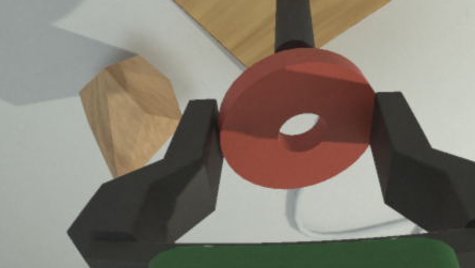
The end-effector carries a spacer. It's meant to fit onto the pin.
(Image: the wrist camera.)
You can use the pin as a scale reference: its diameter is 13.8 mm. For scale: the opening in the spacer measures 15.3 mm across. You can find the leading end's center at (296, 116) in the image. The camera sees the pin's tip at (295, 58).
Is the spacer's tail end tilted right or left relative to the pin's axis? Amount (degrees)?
right, 12°
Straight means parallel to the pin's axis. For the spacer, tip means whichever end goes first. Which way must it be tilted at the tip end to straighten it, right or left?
right
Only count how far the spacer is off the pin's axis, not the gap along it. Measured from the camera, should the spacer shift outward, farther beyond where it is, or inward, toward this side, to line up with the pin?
Inward
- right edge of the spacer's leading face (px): (369, 103)
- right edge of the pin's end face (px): (316, 57)
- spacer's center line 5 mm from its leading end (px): (300, 126)
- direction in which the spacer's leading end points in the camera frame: [-0.23, -0.62, 0.75]
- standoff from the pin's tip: 15.2 mm
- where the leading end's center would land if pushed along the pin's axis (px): (295, 87)
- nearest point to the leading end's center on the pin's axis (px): (296, 85)
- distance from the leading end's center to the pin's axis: 12.1 mm
